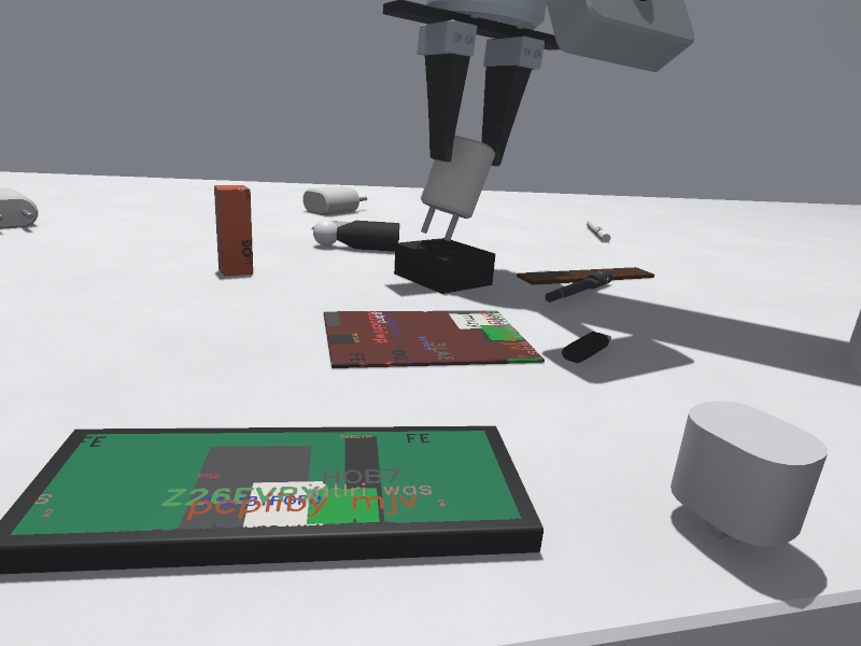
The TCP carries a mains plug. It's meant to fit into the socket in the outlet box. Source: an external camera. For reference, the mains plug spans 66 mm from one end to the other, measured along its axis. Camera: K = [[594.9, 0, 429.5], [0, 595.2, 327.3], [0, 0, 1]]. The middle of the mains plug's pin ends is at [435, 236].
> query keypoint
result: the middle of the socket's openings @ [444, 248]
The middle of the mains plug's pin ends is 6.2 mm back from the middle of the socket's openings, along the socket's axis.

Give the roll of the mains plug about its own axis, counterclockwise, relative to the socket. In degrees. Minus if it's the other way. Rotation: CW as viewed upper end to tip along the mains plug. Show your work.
Across its tip, its midline runs from [421, 231] to [449, 241]
Matched to the socket, that would run from [424, 233] to [446, 240]
So it's rolled about 20° counterclockwise
Answer: 20
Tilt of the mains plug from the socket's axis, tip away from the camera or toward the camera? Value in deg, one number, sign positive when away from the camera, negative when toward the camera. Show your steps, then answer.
If it were straight, the mains plug would be seen about 78° from end-on
It's seen about 93° from end-on
Its upper end leans 93 - 78 = 15° away from the camera, so its tip points toward the camera
Answer: -15
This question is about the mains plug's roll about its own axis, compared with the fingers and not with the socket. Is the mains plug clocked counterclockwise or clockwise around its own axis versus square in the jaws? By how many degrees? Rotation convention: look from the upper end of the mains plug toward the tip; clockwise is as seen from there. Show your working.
Across its tip, its midline runs from [421, 231] to [449, 241]
Square in the fingers, that would run from [426, 234] to [443, 239]
So it's rolled about 31° counterclockwise
Answer: 31 deg counterclockwise
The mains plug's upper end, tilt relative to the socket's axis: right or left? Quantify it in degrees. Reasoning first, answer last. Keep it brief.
Tip at [435, 236]
50 mm back along its center line: [461, 166]
If it were straight, that would be at [440, 160]
The difference has a component of 21.3 px right
At about 1.51 px/mm, that's 21.3 / 1.51 = 14.1 mm
Its upper end leans asin(14.1 / 50) = 16° that way, so its tip points left
Answer: 16 deg right
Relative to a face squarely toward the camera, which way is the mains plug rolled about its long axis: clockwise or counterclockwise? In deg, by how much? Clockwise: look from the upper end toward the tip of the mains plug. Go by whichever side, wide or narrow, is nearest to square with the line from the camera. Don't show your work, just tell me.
29 deg clockwise
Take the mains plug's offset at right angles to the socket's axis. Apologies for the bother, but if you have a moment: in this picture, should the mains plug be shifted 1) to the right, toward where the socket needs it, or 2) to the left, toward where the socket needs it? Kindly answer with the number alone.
1
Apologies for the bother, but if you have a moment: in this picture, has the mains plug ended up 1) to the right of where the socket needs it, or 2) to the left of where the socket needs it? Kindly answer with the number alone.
2
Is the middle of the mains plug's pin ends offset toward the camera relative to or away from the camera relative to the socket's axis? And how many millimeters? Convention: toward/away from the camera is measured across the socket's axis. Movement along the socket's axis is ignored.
Hard to tell from this view: probably between 4.0 mm away and 18.0 mm away. A closer look or another angle would help.
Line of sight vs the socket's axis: 77 deg
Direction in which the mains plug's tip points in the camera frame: [-0.35, 0.93, 0.09]
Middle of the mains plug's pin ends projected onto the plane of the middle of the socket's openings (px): [434, 245]
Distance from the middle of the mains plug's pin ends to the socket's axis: 10.1 mm
